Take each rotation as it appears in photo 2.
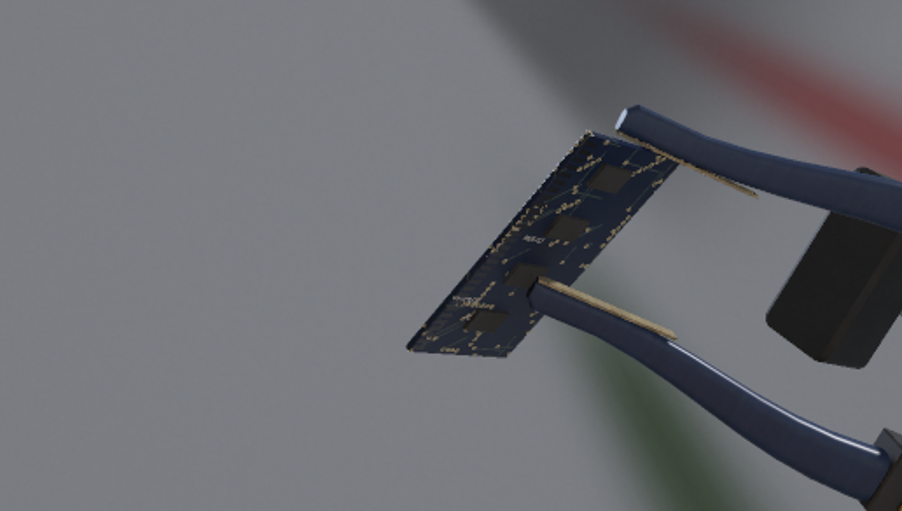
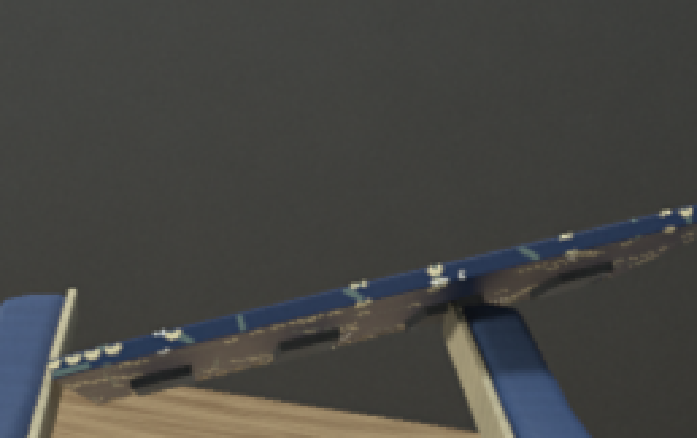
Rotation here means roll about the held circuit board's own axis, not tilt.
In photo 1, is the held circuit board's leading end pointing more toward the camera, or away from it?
Toward
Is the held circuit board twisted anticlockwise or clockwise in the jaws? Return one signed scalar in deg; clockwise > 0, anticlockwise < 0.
-14.7
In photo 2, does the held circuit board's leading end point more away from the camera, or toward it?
Away
